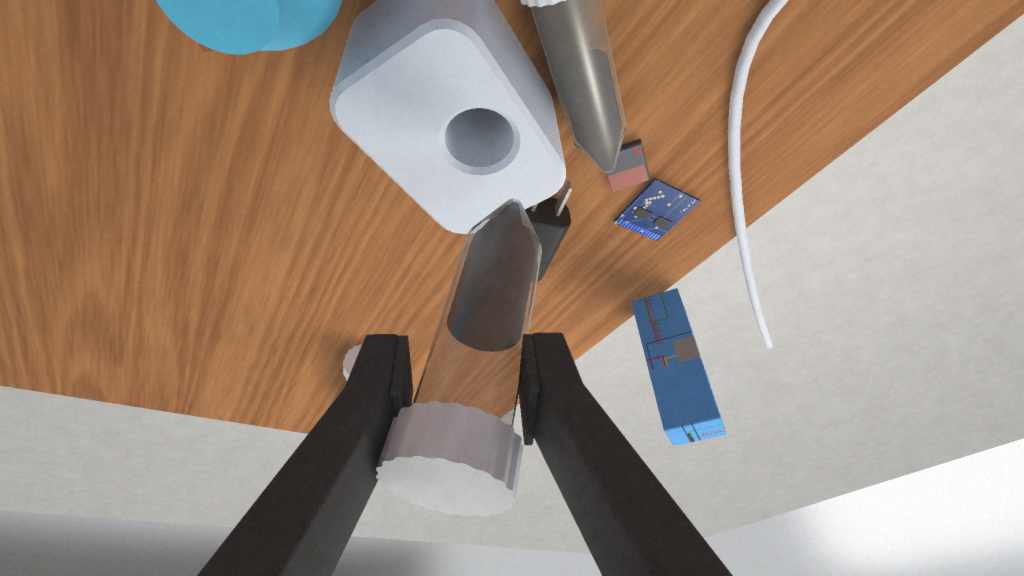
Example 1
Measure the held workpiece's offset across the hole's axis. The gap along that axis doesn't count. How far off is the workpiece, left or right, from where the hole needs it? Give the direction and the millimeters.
10.0 mm right
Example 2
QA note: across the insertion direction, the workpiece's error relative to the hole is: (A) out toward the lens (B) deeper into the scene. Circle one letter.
B
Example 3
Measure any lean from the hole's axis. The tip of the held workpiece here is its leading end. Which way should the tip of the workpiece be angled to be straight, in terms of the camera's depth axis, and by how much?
Toward the camera, 5°
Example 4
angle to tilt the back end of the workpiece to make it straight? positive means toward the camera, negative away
-5°
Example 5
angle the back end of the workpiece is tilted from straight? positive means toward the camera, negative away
+5°
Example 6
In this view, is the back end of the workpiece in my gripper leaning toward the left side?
Yes
